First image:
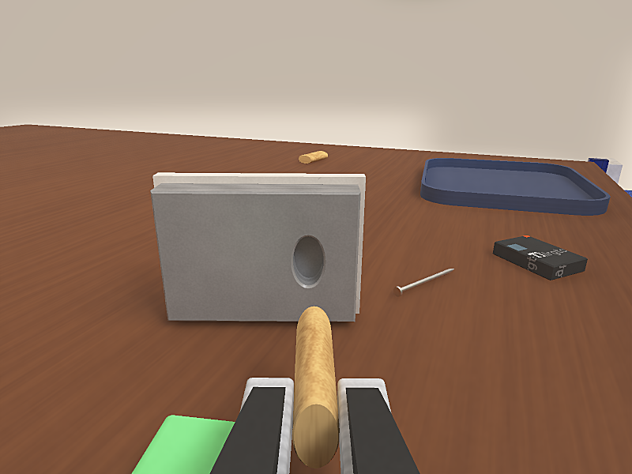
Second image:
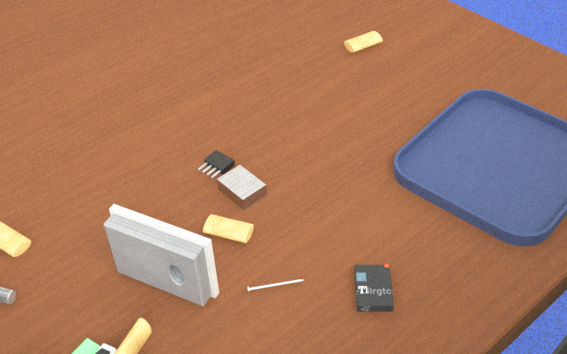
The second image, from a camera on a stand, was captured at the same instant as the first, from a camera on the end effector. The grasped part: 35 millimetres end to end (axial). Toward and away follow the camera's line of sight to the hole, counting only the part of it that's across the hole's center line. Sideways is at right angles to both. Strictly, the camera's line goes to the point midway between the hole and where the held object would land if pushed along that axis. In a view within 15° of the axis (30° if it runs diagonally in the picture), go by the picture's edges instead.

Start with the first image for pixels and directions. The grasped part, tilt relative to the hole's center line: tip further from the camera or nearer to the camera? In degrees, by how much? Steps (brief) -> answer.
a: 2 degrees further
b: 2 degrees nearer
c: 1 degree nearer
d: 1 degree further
Tip at (313, 333)
30 mm back along its center line: (315, 418)
If it were straight, that would be at (312, 415)
The difference has a component of 4.0 px further from the camera
At about 3.75 px/mm, that's 4.0 / 3.75 = 1.1 mm
Its tail end leans asin(1.1 / 30) = 2° that way, so its tip points nearer to the camera
=> b
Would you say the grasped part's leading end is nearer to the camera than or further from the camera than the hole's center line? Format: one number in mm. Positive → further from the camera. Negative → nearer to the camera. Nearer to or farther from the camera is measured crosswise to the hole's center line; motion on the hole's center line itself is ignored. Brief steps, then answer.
The first image: tip at (313, 333), hole at (308, 262)
The second image: tip at (145, 325), hole at (176, 275)
Let g be the gap along the axis, d the offset away from the first image's camera, and s the offset to the right in the first image
s ≈ 2.5 mm
In the first image it looks 19.5 mm out along the axis: 0.41 g + 0.91 d - 0.02 s = 19.5
In the second image it looks 37.3 mm out along the axis: 0.88 g + 0.42 d - 0.22 s = 37.3
Solving: g = 41.7 mm, d = 2.7 mm
=> +2.7
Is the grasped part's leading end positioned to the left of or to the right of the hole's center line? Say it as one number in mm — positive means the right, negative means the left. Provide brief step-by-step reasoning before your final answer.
Tip at (313, 333), hole at (308, 262)
Gap along the axis ≈ 41.7 mm
Pushed straight in, it lands at (314, 269)
Its miss has a component of 6.8 px to the right
Scale that way ≈ 2.73 px/mm
Offset = 6.8 / 2.73 = 2.5 mm
=> +2.5
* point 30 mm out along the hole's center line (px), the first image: (306, 303)
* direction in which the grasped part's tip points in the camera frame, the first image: [-0.02, -0.39, 0.92]
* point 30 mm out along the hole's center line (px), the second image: (151, 308)
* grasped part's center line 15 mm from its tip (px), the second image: (132, 344)
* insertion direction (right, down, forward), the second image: [0.44, -0.63, 0.64]
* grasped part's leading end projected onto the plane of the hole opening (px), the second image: (179, 279)
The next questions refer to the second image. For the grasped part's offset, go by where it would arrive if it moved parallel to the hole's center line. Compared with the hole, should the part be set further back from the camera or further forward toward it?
Further forward
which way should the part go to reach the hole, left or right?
left
